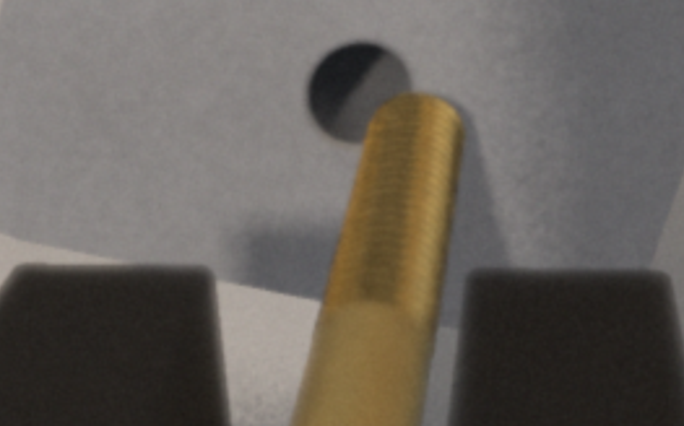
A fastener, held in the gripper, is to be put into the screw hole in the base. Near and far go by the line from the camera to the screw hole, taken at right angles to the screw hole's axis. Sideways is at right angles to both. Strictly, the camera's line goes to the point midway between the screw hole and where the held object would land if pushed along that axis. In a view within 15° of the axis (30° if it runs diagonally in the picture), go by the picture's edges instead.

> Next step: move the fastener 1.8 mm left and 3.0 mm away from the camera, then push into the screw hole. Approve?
Not yet. That move goes the wrong way. Swing the fastener's back end 19.3 deg right and 2.3 deg towards the camera, pivoting on its tip. Shift the fastener 1.8 mm left and 3.0 mm towards the camera. Then push it straight in.
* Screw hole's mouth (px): [361, 95]
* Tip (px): [417, 132]
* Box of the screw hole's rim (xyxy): [308, 44, 413, 145]
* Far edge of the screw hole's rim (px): [386, 138]
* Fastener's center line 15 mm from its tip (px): [389, 269]
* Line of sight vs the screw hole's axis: 18.4 deg
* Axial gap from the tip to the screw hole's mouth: 2.6 mm
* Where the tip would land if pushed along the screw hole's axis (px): [409, 120]
